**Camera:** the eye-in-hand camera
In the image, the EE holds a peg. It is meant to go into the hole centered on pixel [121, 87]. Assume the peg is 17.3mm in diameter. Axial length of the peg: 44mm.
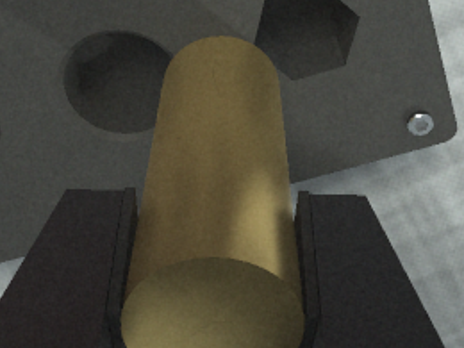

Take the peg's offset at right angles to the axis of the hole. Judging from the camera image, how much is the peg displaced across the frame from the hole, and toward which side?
15 mm toward the right
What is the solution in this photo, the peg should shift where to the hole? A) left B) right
A
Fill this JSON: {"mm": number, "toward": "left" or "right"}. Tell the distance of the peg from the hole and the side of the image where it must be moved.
{"mm": 15, "toward": "left"}
